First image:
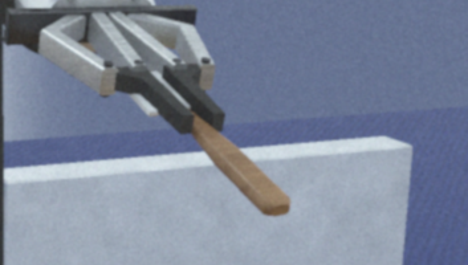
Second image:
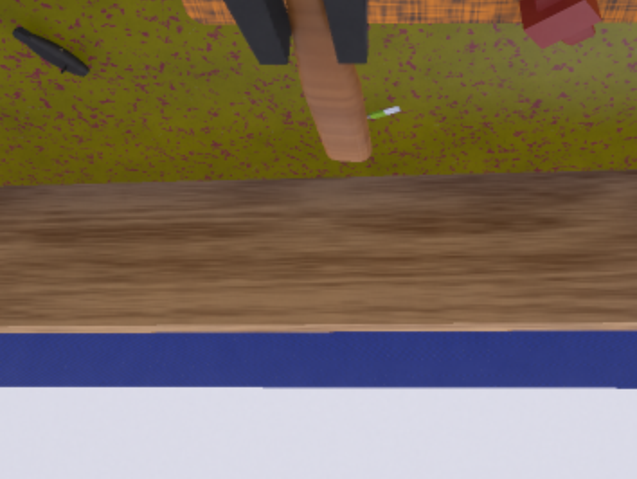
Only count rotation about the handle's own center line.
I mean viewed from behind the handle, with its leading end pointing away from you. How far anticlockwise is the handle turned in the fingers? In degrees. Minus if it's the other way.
-5

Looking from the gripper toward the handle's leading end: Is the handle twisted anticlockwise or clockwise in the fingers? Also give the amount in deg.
5° clockwise

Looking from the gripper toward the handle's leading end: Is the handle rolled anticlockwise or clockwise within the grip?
Clockwise

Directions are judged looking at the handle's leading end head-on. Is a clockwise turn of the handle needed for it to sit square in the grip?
Yes
